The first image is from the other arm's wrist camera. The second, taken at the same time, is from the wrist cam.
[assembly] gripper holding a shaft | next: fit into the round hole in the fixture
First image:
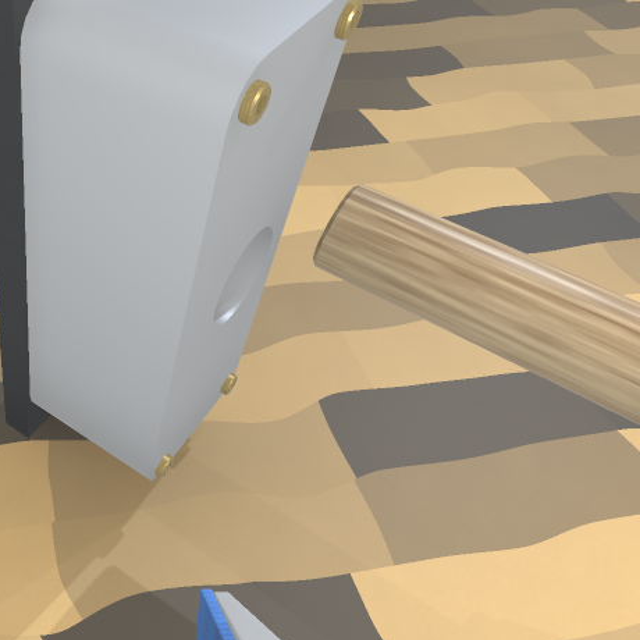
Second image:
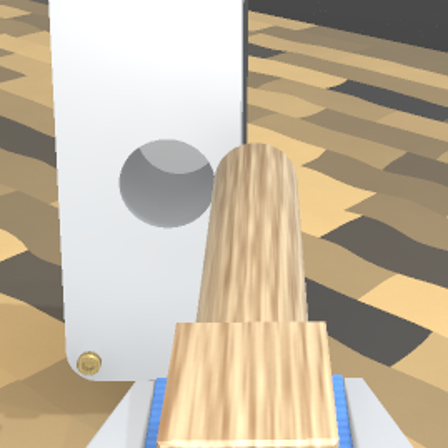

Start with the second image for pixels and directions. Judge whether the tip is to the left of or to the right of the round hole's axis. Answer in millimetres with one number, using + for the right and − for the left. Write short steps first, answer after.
Tip at (255, 179), round hole at (167, 184)
Gap along the axis ≈ 8.6 mm
Pushed straight in, it lands at (255, 164)
Its miss has a component of 85.4 px to the right
Scale that way ≈ 4.36 px/mm
Offset = 85.4 / 4.36 = 19.6 mm
Answer: 19.6

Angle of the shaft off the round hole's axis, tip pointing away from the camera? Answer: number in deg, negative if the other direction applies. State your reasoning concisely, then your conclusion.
Tip at (255, 179)
50 mm back along its center line: (252, 305)
If it were straight, that would be at (255, 300)
The difference has a component of 5.1 px further from the camera
At about 5.36 px/mm, that's 5.1 / 5.36 = 1.0 mm
Its back end leans asin(1.0 / 50) = 1° that way, so its tip points nearer to the camera
Answer: -1

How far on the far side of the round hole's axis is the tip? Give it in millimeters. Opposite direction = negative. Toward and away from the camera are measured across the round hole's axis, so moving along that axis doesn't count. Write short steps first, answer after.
The second image: tip at (255, 179), round hole at (167, 184)
The first image: tip at (334, 224), round hole at (243, 277)
Let g be the gap along the axis, d the offset away from the second image's camera, and s the offset to the right in the second image
s ≈ 19.6 mm
In the second image it looks -4.9 mm out along the axis: 0.41 g + 0.91 d - 0.1 s = -4.9
In the first image it looks 10.9 mm out along the axis: 0.98 g + 0.13 d + 0.17 s = 10.9
Solving: g = 8.7 mm, d = -7.1 mm
Answer: -7.1
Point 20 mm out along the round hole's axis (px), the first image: (339, 324)
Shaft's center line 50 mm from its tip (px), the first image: (603, 347)
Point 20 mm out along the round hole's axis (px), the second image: (158, 223)
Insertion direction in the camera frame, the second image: [-0.06, -0.26, 0.96]
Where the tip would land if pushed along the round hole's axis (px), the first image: (295, 207)
